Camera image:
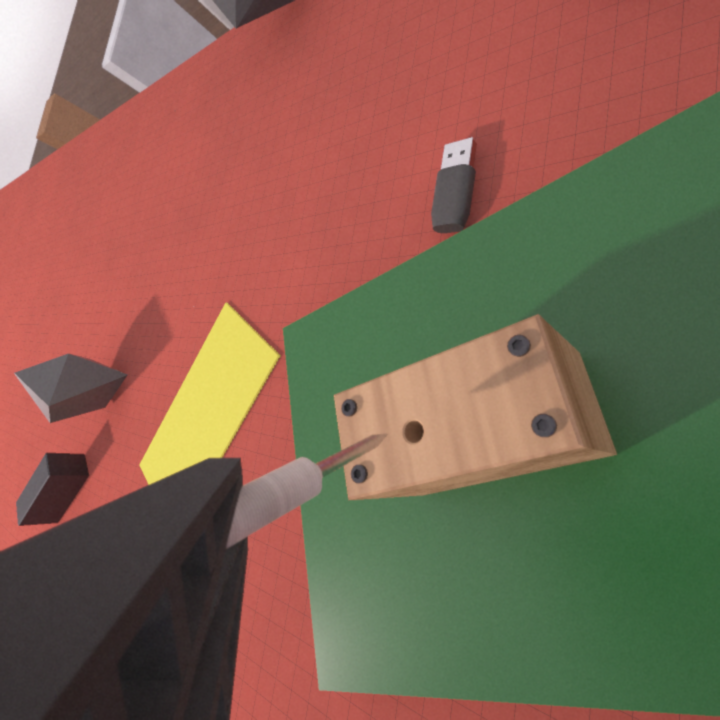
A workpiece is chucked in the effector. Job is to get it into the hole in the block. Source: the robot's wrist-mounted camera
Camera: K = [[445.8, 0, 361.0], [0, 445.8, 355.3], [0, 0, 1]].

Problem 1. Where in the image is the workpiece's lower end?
(386, 434)

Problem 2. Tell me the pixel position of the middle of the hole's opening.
(413, 431)

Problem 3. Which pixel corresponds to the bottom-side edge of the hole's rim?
(411, 442)

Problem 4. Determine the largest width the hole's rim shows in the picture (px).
23

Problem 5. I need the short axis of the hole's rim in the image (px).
19

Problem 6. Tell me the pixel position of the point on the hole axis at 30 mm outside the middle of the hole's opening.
(329, 419)

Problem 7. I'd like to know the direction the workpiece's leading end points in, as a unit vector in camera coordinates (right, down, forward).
[0.66, -0.21, 0.72]

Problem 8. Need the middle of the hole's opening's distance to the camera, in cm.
10.8 cm

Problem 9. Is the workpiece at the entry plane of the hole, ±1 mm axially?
no

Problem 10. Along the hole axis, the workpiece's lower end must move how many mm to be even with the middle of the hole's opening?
9.3 mm

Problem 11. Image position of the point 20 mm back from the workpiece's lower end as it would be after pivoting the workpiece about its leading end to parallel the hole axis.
(326, 426)

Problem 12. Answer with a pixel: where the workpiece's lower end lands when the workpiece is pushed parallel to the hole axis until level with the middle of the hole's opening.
(408, 437)

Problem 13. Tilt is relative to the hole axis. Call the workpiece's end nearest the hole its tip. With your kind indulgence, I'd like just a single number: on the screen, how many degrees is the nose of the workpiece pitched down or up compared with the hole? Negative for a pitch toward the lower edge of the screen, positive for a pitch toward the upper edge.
+24°

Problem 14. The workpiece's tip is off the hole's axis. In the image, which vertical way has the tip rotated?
Up

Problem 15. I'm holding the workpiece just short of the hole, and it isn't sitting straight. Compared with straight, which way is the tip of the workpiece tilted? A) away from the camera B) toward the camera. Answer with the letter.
B

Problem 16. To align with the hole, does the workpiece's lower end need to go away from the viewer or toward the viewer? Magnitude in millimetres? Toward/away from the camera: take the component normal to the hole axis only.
1.1 mm toward

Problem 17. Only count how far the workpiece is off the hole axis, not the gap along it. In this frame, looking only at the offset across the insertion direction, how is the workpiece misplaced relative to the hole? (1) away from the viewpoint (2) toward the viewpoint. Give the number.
1
